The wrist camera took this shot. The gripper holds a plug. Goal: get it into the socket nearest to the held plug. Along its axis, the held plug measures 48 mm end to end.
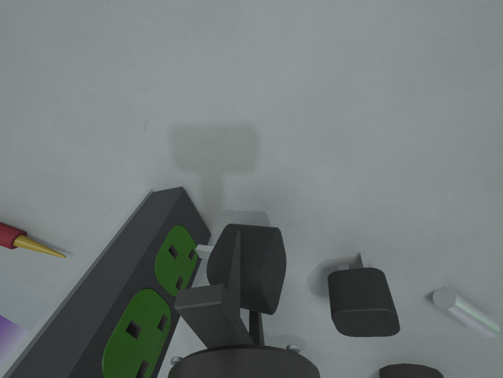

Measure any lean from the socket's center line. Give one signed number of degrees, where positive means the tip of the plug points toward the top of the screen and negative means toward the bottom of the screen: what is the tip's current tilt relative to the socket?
11
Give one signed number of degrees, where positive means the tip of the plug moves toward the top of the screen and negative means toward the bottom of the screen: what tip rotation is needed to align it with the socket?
-11
